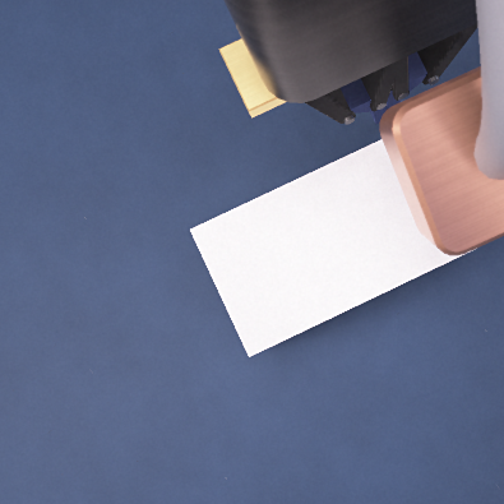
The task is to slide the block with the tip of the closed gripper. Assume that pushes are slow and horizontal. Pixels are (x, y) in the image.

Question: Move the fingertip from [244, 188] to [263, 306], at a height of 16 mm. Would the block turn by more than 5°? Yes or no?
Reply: Yes
